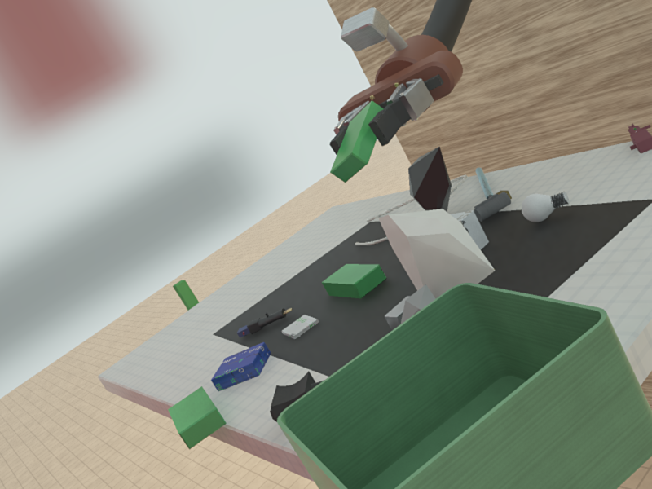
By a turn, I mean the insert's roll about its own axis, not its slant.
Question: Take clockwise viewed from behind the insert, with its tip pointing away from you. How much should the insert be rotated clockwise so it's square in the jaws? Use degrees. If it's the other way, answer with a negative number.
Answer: -16
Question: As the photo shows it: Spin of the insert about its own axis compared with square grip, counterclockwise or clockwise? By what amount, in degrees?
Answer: Counterclockwise, 16°
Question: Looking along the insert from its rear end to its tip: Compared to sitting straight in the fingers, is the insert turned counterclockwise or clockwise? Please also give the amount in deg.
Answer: Clockwise, 16°
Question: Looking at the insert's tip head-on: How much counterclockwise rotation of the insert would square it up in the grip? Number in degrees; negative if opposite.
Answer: -16
